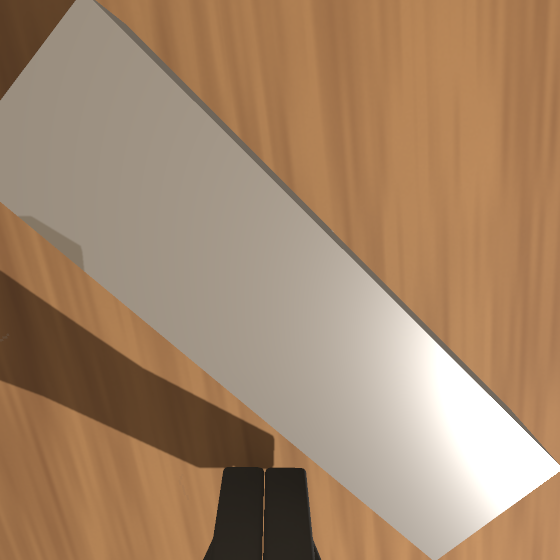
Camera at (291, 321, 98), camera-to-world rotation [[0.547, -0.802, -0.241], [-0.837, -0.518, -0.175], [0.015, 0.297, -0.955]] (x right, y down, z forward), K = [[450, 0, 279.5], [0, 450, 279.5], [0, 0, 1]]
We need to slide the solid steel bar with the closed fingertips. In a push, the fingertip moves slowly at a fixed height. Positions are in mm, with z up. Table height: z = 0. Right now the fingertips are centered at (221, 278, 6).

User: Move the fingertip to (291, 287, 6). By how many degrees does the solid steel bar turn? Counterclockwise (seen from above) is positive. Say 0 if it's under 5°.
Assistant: 45

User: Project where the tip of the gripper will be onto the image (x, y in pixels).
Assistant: (411, 233)

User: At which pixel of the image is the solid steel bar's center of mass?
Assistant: (292, 313)
